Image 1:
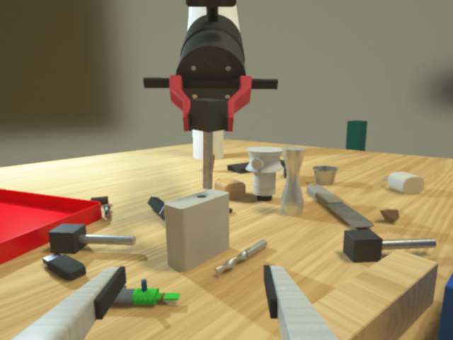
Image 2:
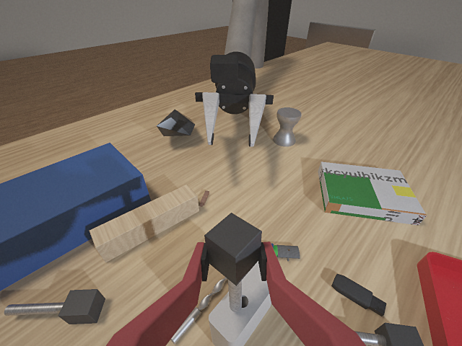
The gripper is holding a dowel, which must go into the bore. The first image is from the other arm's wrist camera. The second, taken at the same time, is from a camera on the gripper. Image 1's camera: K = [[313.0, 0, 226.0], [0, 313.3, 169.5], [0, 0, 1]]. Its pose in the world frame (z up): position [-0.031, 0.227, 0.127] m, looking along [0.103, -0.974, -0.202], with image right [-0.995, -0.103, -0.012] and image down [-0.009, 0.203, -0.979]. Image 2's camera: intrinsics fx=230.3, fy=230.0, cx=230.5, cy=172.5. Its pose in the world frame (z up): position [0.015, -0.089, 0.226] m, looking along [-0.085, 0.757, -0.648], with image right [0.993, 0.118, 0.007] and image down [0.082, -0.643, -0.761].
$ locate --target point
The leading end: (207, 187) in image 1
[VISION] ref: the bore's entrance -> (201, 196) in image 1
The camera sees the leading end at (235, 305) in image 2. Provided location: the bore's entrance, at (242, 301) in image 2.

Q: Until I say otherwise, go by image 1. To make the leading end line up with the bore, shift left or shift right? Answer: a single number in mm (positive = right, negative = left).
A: -5
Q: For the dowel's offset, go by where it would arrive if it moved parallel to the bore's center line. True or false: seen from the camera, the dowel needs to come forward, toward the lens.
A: True
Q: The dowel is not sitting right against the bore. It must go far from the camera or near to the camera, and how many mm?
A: Near to the camera, by 5 mm.
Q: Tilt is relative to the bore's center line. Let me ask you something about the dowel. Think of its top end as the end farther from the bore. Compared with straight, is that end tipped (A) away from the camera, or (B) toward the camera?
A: B
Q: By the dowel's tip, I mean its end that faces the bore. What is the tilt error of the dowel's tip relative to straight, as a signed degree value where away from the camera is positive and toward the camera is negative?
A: +5°
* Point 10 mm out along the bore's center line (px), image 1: (201, 185)
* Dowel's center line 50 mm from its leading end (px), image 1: (208, 129)
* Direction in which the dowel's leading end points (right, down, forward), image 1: [-0.02, 0.96, 0.29]
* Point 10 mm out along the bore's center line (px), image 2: (243, 295)
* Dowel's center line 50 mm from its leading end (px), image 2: (234, 261)
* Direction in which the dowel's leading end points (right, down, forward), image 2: [0.03, 0.82, 0.58]
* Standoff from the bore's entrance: 6 mm
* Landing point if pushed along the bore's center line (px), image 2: (235, 309)
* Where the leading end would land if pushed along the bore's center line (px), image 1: (207, 194)
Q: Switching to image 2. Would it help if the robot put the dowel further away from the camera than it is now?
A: Yes
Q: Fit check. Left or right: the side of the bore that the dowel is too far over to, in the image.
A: Left
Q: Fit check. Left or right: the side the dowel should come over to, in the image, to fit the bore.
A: Right
